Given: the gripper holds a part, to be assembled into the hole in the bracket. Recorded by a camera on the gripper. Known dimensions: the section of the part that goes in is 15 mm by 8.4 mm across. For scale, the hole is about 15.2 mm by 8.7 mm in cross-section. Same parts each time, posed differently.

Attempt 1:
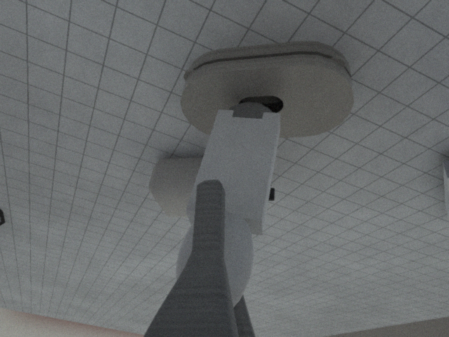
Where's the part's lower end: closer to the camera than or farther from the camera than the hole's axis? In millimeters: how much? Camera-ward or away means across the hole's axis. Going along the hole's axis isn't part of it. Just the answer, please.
0 mm
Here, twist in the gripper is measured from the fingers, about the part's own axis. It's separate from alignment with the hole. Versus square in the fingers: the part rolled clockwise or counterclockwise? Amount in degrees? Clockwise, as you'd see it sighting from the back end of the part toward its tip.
4 deg clockwise
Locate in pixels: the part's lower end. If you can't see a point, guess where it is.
[252, 106]

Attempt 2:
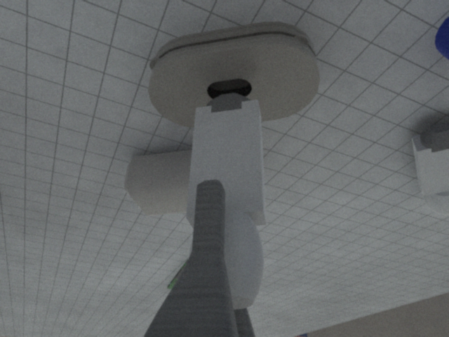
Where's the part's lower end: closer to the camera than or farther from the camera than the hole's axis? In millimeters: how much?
0 mm
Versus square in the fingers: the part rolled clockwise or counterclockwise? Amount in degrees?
0 deg
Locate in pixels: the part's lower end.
[229, 98]

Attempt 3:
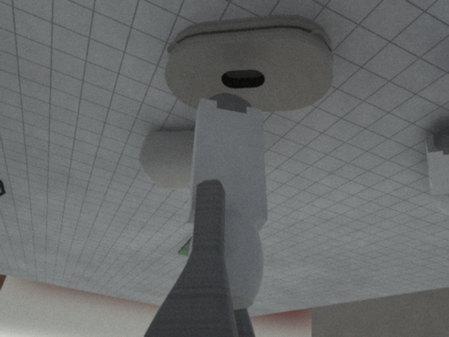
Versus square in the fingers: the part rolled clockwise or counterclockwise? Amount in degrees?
25 deg clockwise
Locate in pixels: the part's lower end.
[229, 98]

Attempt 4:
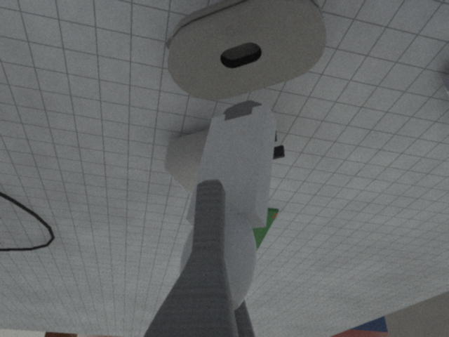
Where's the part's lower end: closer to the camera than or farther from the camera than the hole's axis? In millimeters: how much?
5 mm farther
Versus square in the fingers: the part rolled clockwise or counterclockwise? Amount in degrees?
15 deg counterclockwise
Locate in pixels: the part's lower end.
[246, 106]

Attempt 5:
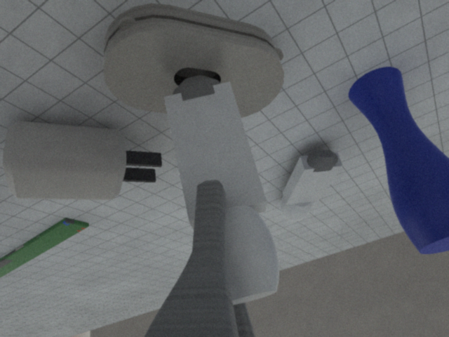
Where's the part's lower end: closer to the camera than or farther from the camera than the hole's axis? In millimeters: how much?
1 mm closer
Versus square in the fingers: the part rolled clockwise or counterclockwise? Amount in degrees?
6 deg clockwise
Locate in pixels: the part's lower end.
[194, 81]

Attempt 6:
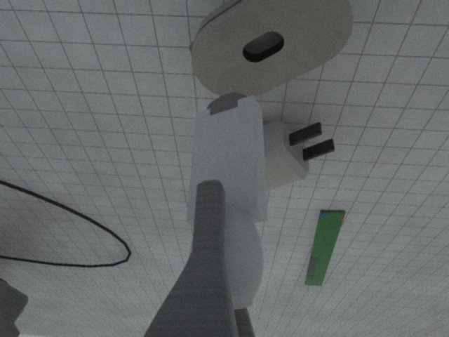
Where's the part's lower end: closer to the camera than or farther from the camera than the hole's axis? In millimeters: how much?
8 mm farther
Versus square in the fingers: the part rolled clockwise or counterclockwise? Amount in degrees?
13 deg counterclockwise
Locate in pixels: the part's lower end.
[229, 98]

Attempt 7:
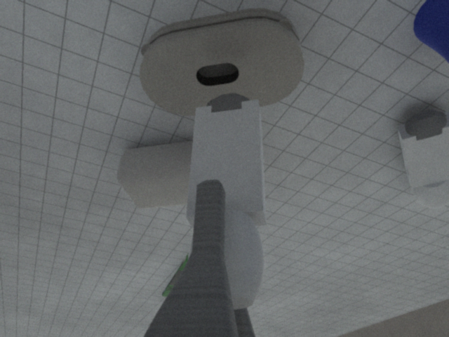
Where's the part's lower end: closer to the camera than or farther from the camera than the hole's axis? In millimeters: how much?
0 mm
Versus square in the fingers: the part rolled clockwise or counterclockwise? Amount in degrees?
0 deg
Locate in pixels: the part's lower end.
[229, 98]
